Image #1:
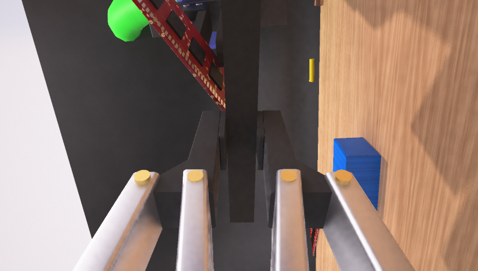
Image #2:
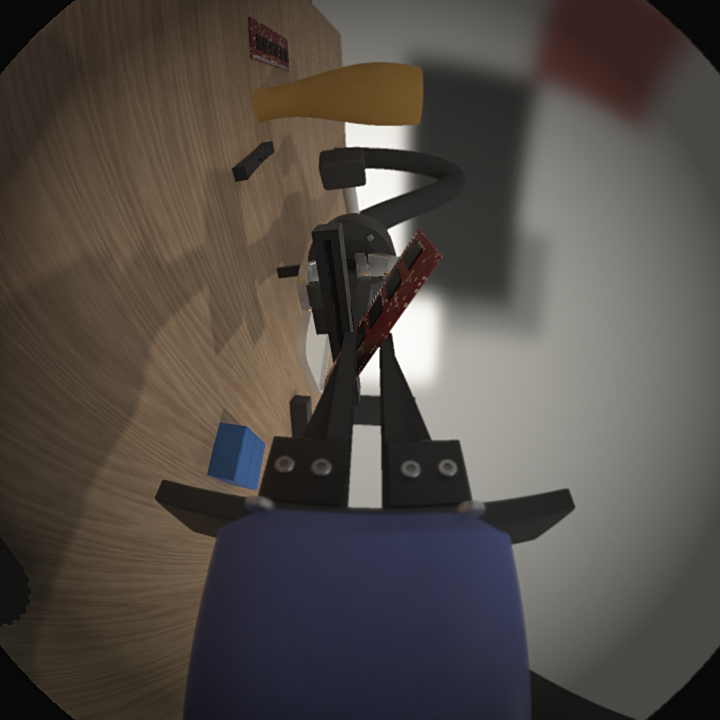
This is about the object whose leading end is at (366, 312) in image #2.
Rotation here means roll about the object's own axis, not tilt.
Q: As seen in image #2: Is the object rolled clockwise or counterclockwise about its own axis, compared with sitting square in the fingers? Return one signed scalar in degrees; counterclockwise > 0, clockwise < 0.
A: -28
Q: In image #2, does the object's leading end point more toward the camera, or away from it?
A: Away
